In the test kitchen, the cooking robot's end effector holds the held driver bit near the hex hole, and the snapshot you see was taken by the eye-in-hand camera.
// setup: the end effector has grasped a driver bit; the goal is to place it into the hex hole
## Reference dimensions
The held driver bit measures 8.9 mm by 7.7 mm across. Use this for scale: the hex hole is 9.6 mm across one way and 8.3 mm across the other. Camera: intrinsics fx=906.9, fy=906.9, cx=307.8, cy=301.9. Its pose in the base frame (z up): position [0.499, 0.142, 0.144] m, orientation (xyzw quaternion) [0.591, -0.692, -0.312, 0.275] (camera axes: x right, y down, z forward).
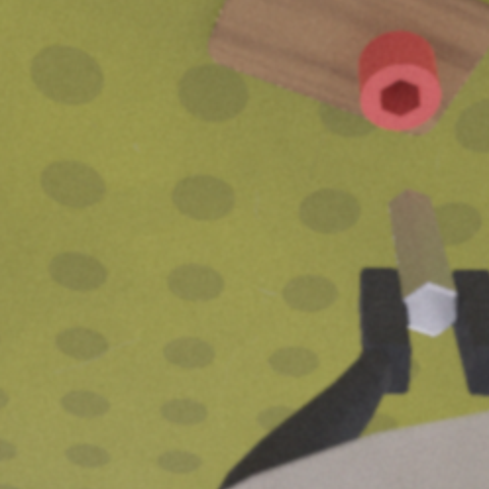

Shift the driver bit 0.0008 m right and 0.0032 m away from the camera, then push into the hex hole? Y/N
No. That move goes the wrong way. Swing the driver bit's back end 21 degrees away from the camera, pivoting on its tip. Turn it 5 degrees clockwise, as seen from its back end. Shift the driver bit 0.0008 m right and 0.0032 m toward the camera. Then guide it straight in.

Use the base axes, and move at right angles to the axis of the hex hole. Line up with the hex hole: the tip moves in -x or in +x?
+x

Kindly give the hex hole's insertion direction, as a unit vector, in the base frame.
[0.00, 0.00, -1.00]

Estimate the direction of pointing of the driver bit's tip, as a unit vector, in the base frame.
[-0.36, 0.03, -0.93]

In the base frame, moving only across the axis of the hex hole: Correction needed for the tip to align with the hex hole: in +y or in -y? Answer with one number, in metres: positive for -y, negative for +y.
+0.0008

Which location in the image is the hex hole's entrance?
(400, 98)

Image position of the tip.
(410, 209)

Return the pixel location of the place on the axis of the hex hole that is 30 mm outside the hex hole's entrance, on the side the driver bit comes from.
(413, 199)

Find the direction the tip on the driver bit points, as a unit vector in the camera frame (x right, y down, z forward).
[0.02, -0.47, 0.88]

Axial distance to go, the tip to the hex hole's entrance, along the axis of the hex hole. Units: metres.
0.0292 m

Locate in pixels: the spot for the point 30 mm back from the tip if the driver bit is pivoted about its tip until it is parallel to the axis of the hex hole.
(425, 336)

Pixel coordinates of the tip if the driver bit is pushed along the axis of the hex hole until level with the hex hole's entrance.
(398, 111)

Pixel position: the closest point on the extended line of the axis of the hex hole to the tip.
(413, 196)
